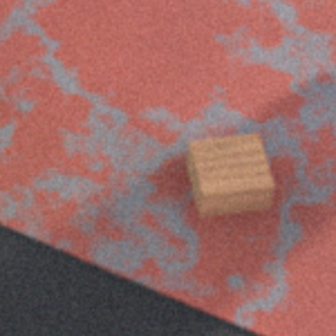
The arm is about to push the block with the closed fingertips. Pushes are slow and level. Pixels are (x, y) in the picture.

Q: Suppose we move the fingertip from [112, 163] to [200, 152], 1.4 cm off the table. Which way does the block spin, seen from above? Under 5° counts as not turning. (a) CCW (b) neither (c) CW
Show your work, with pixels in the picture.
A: In the picture, it goes mostly right.
The center of mass is at [229, 174]. Projected to the push's height, it's at [230, 169].
The push's line passes above the center of mass.
Pushing right, above the center of mass, turns it clockwise.
Answer: c
